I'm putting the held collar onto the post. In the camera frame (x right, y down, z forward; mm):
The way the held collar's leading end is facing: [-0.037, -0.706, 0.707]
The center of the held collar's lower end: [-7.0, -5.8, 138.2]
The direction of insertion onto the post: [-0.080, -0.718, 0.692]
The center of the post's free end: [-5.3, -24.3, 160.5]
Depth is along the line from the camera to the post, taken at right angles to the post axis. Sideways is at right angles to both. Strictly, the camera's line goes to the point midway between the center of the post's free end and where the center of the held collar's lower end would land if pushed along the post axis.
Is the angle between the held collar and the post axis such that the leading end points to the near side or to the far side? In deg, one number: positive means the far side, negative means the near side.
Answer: 1.2
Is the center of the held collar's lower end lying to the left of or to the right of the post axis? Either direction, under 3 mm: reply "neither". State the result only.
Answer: Left
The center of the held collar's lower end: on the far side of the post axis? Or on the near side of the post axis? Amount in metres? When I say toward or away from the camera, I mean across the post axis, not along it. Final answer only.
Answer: Near side, 0.0034 m
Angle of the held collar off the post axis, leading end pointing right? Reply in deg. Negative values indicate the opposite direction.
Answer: 2.4
